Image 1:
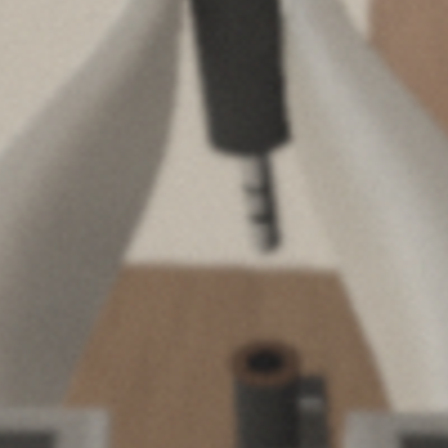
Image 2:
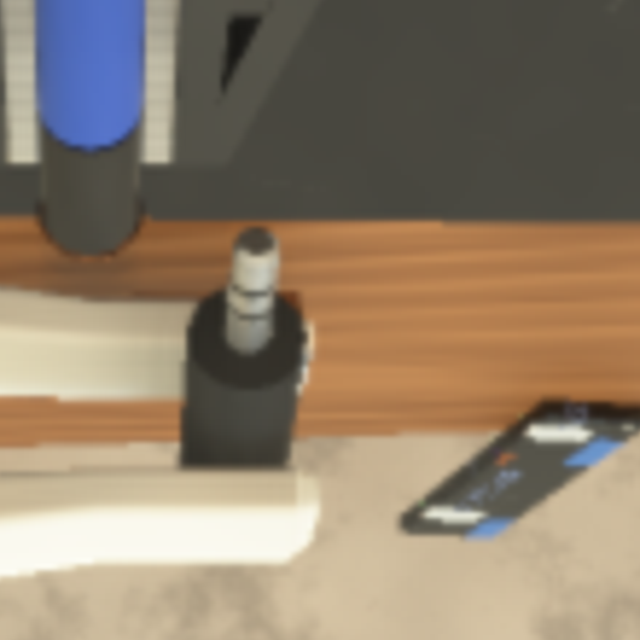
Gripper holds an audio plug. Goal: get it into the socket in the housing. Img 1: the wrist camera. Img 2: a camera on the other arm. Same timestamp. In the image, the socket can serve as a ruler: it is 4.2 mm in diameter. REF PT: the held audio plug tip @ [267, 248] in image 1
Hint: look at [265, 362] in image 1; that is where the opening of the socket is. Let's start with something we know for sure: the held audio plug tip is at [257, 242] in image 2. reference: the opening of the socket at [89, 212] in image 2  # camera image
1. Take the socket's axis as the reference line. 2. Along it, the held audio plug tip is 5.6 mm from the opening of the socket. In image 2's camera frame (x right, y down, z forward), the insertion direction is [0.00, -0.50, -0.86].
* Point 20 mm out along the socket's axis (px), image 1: [261, 192]
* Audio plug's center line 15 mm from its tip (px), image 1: [251, 126]
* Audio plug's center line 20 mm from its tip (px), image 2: [242, 372]
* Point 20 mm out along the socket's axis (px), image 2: [89, 328]
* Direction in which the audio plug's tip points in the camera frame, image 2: [0.00, -0.58, -0.81]
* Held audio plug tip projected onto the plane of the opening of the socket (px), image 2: [262, 207]
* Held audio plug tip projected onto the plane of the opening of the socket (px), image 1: [268, 292]

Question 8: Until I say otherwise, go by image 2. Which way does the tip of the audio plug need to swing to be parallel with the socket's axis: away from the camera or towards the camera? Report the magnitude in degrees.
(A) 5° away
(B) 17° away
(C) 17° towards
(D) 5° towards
D

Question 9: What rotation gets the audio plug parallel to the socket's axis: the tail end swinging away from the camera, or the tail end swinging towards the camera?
Away

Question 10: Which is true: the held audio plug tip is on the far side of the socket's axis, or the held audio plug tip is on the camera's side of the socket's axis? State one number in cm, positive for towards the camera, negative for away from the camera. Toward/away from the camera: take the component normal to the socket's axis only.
-0.14

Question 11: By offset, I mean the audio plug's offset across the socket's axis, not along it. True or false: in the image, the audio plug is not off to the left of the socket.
True
